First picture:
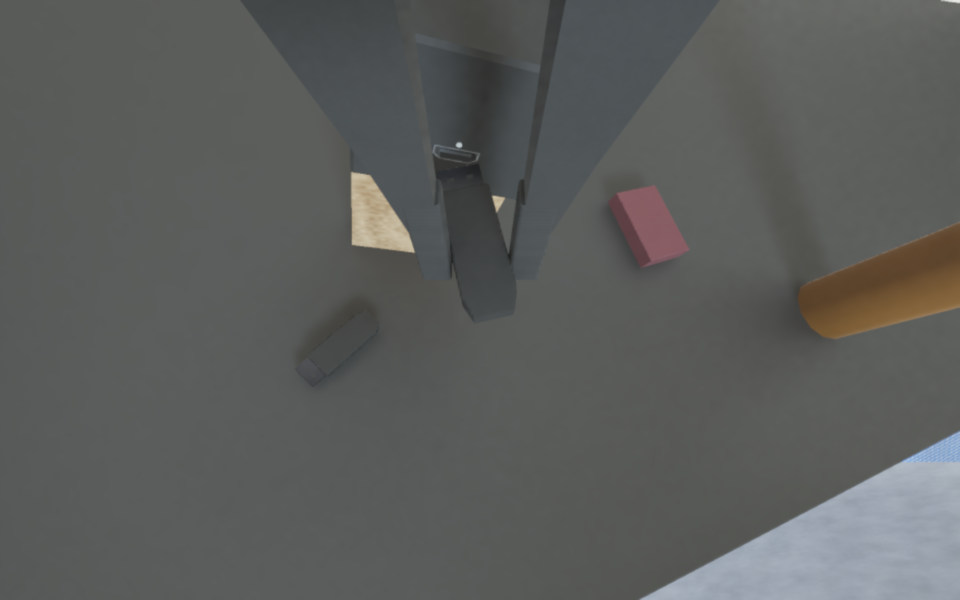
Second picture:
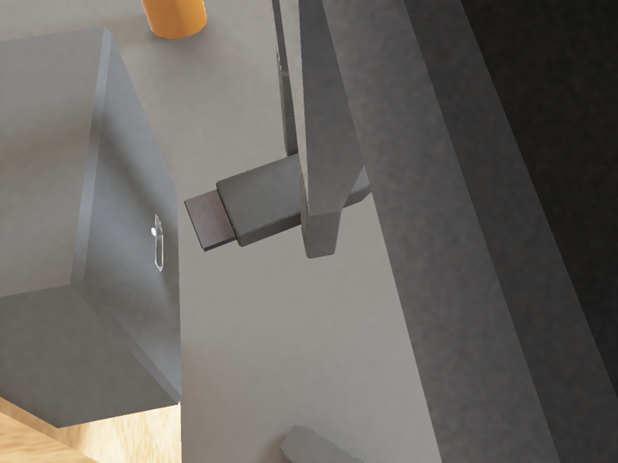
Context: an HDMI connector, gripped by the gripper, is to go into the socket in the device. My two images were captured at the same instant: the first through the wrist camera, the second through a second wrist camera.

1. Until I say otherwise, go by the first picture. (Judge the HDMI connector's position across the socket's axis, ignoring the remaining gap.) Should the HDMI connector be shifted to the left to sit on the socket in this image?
Yes
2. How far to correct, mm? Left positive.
0.8 mm
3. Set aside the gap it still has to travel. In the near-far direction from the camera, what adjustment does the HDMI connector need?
Move it farther from the camera.
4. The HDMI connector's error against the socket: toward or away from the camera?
Toward
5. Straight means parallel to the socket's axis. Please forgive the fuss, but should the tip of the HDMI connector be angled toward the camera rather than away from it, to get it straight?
No
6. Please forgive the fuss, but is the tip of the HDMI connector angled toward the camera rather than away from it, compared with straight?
Yes
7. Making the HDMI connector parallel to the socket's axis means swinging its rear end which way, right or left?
Left
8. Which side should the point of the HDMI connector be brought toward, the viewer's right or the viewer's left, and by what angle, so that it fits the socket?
The viewer's right, 13°
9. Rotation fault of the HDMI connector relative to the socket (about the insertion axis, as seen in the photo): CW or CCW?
CCW
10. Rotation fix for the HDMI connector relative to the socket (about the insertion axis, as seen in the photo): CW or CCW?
CW
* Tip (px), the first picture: [457, 171]
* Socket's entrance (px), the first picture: [455, 155]
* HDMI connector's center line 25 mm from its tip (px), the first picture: [474, 239]
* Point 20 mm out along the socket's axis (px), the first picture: [454, 204]
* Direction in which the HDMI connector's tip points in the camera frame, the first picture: [-0.23, -0.93, 0.29]
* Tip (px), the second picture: [193, 227]
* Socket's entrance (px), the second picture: [159, 244]
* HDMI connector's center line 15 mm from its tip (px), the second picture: [249, 207]
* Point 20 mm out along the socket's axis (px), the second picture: [235, 231]
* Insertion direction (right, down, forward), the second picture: [-0.98, 0.17, -0.07]
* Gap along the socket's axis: 10.1 mm
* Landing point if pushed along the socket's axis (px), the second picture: [153, 234]
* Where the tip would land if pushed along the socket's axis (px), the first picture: [458, 146]
